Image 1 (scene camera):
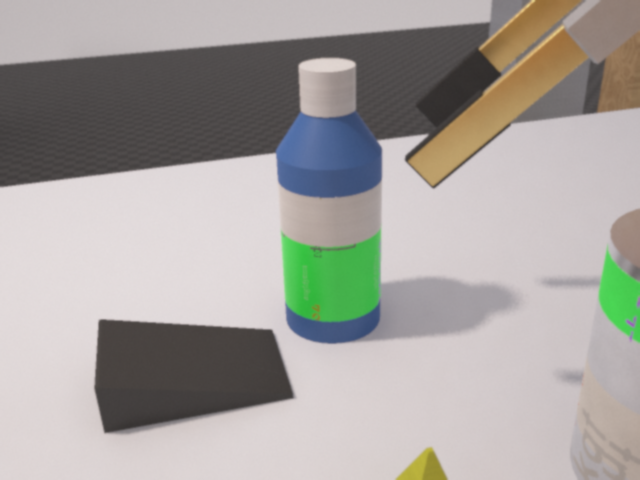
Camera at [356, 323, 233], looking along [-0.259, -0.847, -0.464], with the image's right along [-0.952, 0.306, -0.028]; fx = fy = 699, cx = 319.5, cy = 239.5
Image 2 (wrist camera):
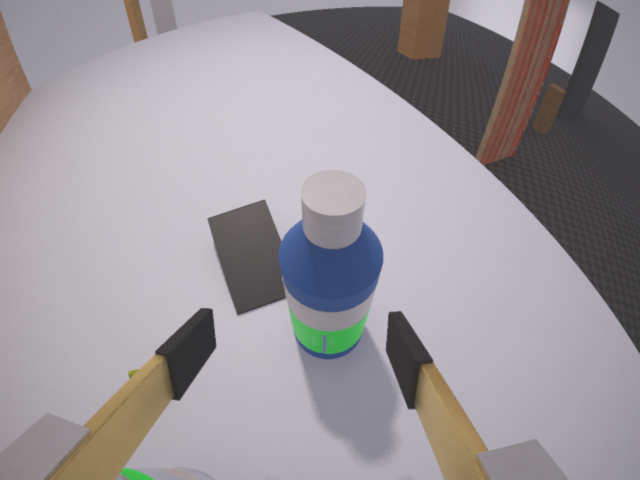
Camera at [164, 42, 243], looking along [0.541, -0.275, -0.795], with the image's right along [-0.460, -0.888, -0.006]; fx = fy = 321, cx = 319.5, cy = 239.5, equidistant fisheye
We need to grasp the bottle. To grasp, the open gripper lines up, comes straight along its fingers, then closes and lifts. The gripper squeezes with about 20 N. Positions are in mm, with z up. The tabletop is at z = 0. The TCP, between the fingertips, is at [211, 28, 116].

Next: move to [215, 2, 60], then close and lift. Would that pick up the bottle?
No

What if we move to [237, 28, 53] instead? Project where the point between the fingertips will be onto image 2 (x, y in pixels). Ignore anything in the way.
[287, 333]

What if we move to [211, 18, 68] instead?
[320, 354]
